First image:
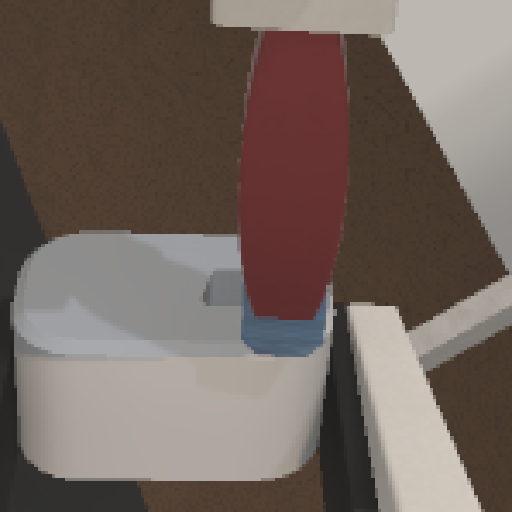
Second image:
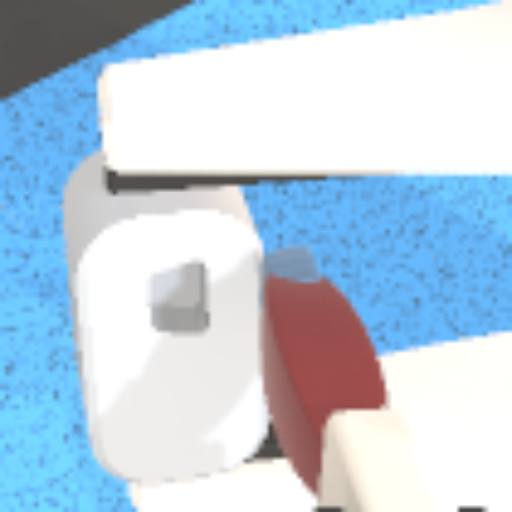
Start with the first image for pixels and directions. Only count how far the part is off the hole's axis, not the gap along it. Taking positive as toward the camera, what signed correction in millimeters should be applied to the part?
-9.6 mm
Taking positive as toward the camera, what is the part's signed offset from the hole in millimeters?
+9.6 mm
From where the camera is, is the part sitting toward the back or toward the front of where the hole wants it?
front
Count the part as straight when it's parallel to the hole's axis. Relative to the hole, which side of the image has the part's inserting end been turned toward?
Right
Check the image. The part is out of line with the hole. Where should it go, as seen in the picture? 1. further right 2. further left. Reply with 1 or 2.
2
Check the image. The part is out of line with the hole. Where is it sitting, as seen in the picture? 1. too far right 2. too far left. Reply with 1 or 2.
1
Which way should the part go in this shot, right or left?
It should go left.
